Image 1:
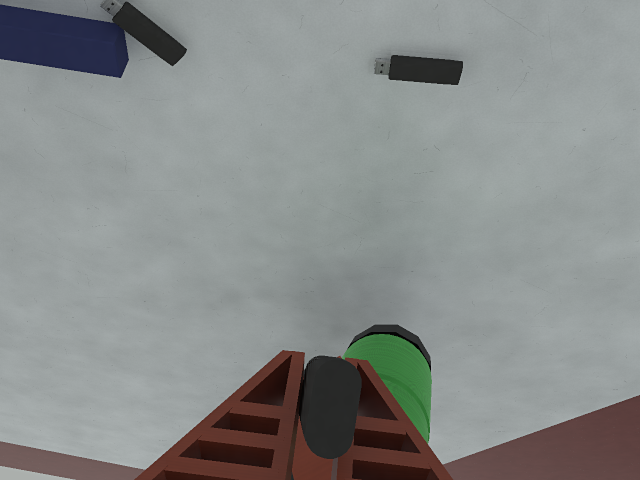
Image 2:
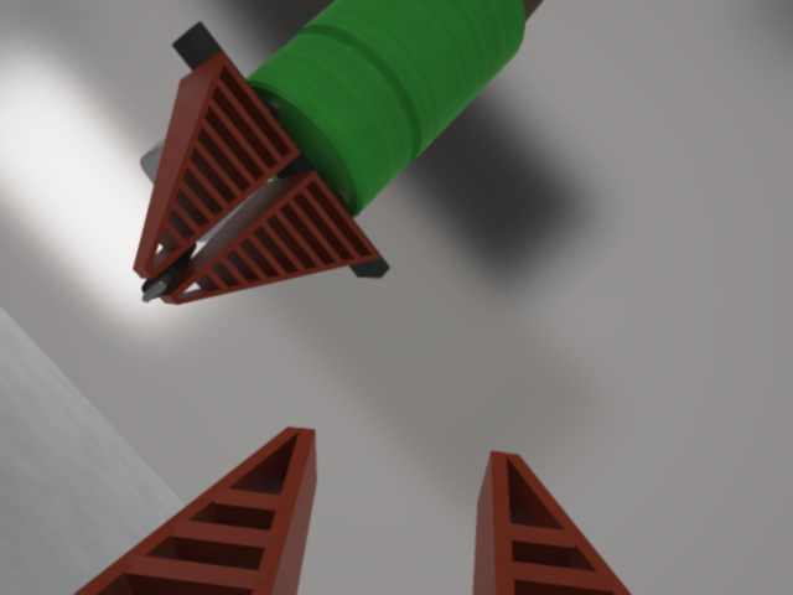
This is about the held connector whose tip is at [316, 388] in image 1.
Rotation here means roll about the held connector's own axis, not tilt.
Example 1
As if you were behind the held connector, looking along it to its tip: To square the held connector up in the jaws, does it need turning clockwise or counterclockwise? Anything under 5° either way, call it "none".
none

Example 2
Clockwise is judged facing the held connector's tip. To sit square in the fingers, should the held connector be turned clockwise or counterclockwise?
clockwise

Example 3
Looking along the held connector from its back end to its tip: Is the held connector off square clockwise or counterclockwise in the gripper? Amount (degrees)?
3° clockwise
